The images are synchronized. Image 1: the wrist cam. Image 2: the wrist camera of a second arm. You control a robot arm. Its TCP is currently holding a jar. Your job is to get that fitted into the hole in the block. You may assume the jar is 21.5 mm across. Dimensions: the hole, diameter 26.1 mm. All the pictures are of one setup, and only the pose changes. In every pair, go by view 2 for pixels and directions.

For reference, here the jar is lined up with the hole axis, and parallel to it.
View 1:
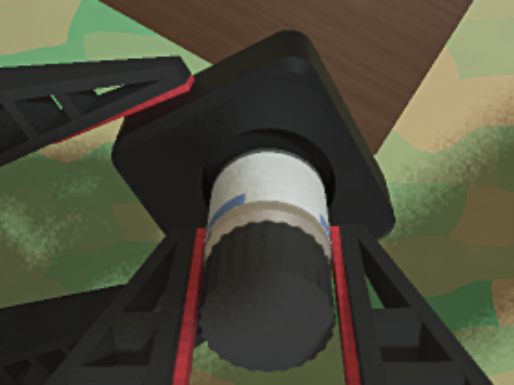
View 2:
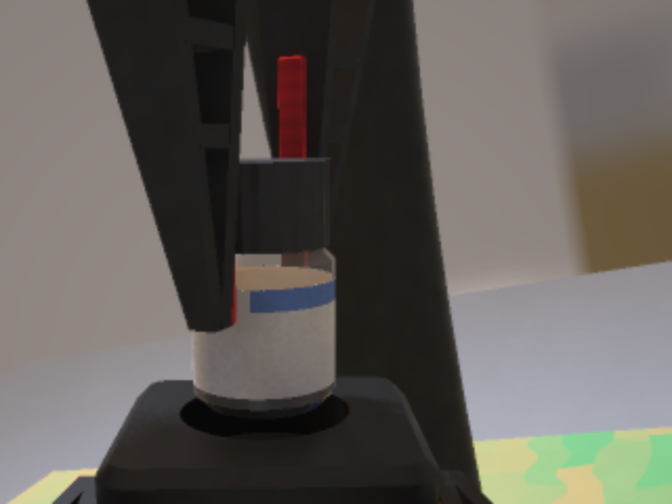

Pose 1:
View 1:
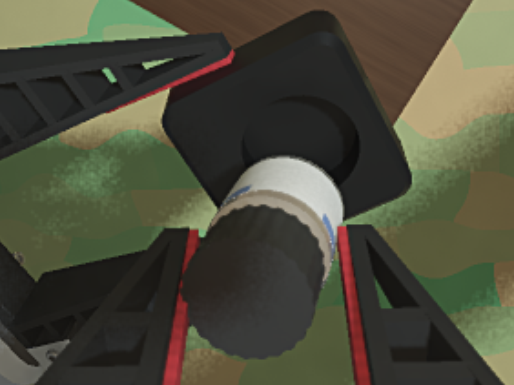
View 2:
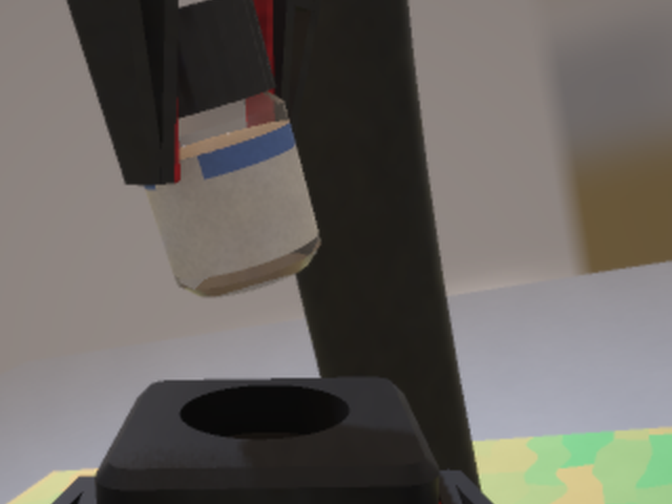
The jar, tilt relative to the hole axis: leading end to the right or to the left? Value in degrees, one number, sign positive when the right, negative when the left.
15
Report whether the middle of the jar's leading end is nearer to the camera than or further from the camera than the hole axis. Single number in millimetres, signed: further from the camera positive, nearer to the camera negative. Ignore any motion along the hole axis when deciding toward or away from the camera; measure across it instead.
-2.6
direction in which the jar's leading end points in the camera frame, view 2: [0.27, 0.90, 0.34]
